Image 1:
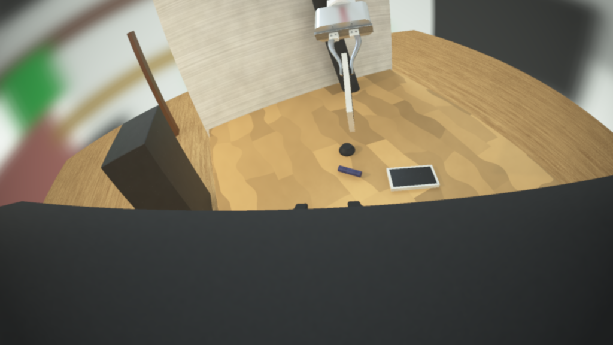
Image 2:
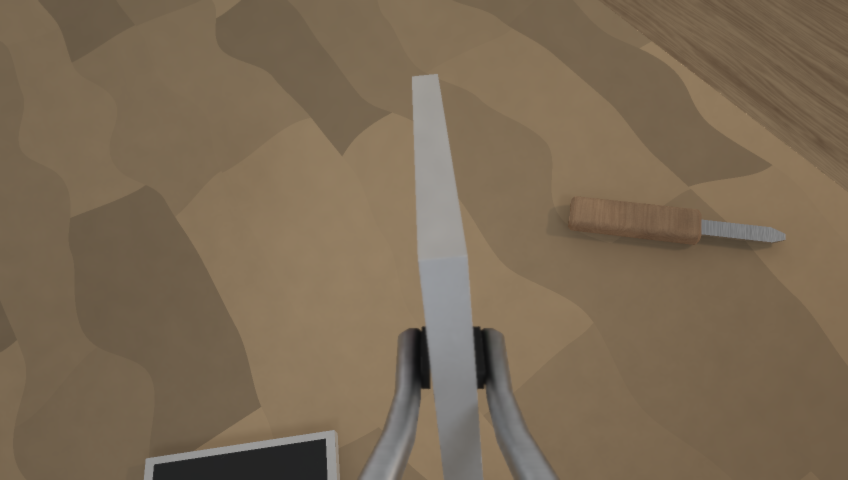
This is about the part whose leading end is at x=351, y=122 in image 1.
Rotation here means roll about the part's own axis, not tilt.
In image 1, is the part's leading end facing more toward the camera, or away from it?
Toward
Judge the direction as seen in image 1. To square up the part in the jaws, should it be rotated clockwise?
No
